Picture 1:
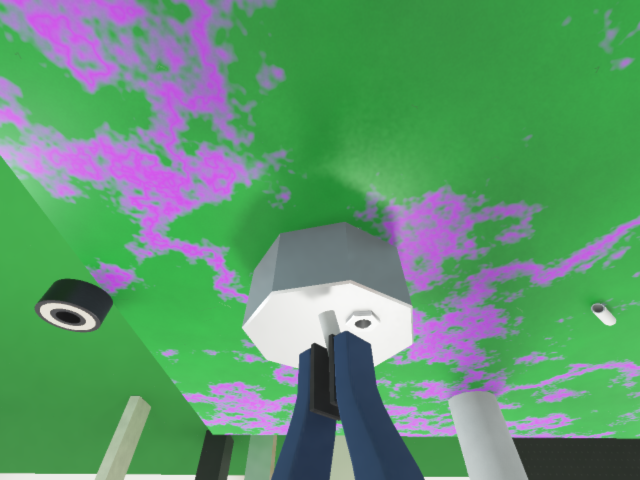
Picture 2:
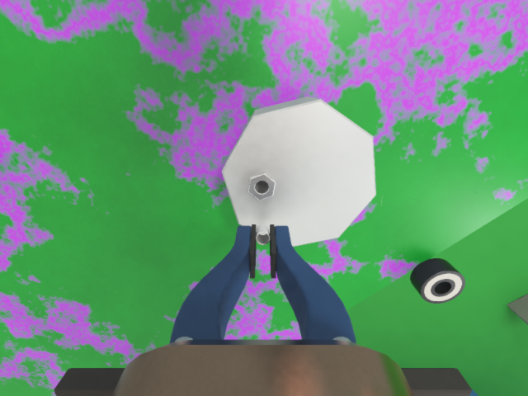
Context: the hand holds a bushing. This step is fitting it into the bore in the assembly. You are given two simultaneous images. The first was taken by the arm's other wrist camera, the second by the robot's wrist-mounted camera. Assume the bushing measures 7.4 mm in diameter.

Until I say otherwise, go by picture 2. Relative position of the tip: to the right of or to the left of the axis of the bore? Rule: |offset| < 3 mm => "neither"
neither

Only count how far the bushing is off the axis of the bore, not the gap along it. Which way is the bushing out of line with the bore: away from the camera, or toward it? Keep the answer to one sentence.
It is out of line away from the camera.

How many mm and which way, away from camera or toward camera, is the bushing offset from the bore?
25.2 mm away from the camera.

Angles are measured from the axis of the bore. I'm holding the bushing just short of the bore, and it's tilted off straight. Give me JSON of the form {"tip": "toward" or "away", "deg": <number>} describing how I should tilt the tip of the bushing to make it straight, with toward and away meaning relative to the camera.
{"tip": "toward", "deg": 21}

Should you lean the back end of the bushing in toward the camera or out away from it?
away

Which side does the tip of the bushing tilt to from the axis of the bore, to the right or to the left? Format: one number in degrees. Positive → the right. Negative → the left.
0
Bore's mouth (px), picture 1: (363, 324)
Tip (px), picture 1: (326, 313)
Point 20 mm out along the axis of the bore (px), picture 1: (367, 364)
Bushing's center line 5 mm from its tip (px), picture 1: (329, 324)
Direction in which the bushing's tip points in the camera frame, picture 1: [-0.25, -0.83, 0.50]
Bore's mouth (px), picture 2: (261, 187)
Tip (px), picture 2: (262, 230)
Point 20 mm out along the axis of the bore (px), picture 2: (261, 202)
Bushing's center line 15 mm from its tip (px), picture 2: (262, 235)
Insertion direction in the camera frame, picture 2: [0.00, -0.41, 0.91]
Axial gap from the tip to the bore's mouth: 5.6 mm
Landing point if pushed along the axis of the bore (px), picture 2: (262, 225)
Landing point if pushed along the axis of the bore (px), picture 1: (326, 302)

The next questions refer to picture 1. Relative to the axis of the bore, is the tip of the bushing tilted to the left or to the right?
Left
